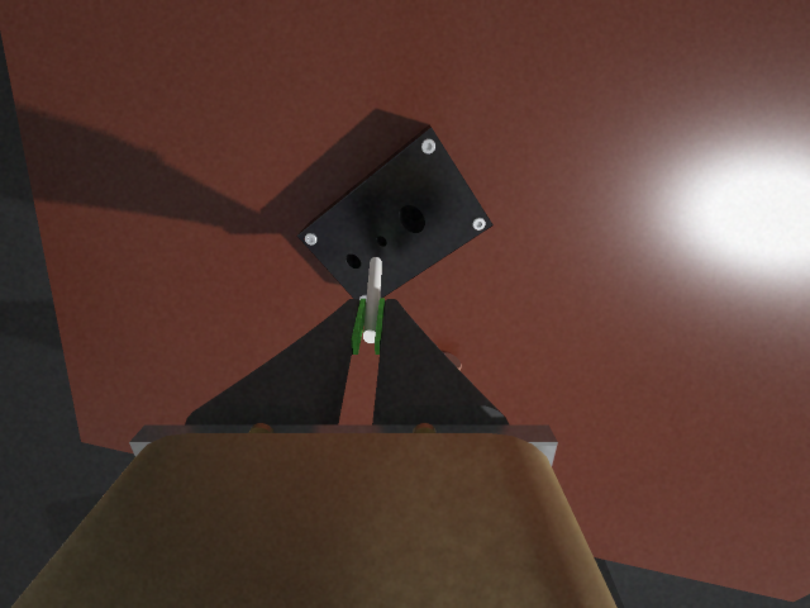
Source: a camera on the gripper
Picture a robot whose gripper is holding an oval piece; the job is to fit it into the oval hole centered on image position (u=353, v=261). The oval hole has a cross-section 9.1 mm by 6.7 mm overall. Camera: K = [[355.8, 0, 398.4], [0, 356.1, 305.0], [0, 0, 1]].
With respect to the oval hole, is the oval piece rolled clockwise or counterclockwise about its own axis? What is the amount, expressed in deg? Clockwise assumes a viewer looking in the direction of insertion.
clockwise, 37 deg
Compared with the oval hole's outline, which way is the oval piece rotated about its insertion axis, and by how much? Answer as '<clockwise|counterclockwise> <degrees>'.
clockwise 37
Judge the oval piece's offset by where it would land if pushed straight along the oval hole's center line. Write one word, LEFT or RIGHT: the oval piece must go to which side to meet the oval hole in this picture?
LEFT
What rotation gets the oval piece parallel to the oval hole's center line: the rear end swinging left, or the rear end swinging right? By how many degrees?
left, 7 deg
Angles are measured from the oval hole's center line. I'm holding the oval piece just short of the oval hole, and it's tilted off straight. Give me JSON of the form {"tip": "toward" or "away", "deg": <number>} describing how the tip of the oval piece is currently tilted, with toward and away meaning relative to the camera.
{"tip": "toward", "deg": 14}
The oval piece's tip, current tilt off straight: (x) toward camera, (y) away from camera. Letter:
x
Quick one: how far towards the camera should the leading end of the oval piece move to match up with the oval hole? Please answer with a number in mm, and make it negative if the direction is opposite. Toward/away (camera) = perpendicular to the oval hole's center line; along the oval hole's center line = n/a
-7.1
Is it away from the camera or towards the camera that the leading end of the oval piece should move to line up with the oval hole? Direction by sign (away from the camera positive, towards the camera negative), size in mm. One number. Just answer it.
7.1
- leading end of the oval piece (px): [375, 263]
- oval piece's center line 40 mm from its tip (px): [371, 322]
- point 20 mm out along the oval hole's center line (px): [347, 277]
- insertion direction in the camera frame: [0.04, -0.49, 0.87]
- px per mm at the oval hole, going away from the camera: 1.7
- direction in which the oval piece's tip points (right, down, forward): [0.00, -0.71, 0.71]
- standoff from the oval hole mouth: 9.1 mm
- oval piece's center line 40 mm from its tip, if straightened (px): [366, 301]
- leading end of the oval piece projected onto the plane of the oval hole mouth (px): [377, 256]
